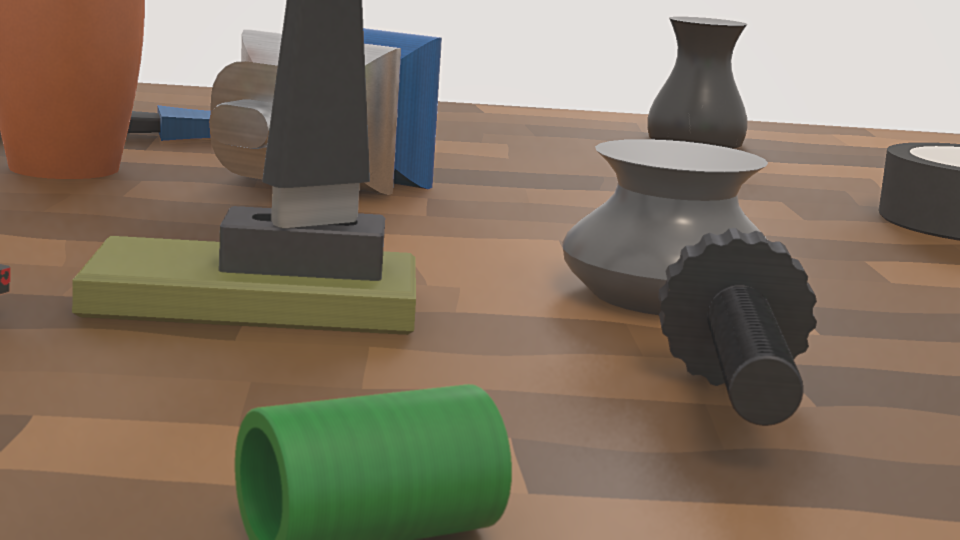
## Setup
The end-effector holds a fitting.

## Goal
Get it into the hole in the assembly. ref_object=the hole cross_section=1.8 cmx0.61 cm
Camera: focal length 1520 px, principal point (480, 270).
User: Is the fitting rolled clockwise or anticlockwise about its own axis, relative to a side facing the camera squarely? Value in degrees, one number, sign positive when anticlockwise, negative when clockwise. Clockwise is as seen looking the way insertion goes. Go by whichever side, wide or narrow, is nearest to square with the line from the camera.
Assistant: 32
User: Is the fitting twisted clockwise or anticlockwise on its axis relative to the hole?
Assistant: Anticlockwise
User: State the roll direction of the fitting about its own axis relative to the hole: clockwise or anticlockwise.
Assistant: Anticlockwise
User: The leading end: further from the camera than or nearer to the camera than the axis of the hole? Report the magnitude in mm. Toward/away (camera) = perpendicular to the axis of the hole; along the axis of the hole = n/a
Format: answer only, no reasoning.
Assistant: Nearer, 2.7 mm
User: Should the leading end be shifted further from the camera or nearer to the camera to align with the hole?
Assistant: Further
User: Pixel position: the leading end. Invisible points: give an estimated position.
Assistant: (315, 222)
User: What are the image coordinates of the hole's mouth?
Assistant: (305, 219)
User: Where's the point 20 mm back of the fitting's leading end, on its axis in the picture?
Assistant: (320, 105)
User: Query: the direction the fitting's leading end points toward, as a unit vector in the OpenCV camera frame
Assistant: [-0.07, 0.97, 0.25]
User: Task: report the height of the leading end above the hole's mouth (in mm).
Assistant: 0.2 mm
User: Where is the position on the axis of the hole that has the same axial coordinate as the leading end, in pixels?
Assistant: (305, 218)
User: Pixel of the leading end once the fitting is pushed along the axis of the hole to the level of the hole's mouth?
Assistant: (314, 223)
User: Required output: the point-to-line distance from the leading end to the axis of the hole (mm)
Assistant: 3.2 mm
